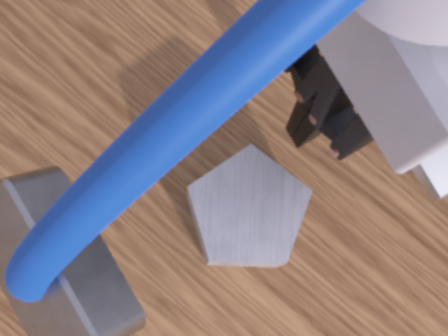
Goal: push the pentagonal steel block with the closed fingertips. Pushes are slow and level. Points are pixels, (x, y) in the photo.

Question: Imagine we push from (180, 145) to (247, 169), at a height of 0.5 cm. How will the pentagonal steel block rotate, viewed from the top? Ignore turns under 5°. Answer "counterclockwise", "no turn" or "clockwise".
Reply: clockwise
